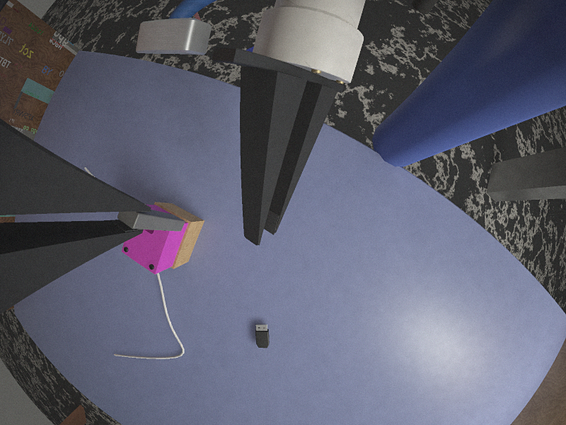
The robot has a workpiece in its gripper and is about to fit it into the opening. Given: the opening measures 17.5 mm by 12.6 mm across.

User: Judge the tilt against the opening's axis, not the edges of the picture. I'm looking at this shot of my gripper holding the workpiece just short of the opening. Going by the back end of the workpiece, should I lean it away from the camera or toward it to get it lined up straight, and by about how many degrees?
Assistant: Away from the camera, 3°

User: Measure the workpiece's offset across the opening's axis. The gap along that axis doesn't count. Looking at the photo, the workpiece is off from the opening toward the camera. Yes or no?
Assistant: Yes

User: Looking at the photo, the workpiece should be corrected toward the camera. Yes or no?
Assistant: No

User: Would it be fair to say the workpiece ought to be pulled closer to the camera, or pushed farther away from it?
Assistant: pushed

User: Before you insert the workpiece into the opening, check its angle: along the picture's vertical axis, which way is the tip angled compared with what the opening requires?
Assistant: Down

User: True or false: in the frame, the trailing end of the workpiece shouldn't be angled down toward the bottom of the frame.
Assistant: False

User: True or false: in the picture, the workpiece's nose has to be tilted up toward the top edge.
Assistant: True
